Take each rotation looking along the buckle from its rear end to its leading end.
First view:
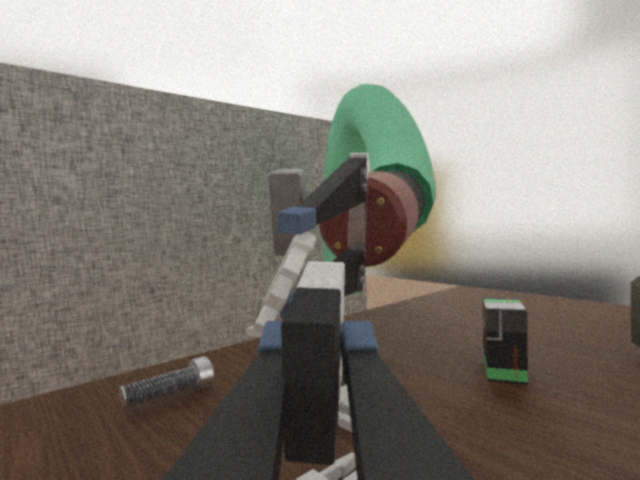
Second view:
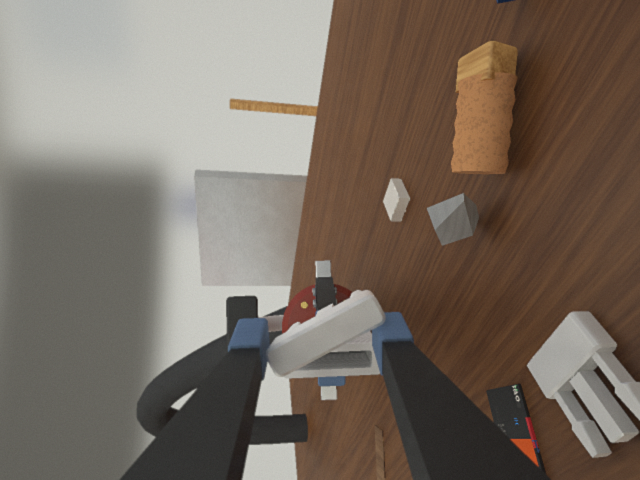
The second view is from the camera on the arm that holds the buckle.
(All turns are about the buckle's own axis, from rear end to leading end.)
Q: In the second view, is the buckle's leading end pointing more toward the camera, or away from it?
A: Away

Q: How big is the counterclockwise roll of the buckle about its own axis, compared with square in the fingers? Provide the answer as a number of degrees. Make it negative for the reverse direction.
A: 26

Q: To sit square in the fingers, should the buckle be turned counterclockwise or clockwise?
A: Clockwise
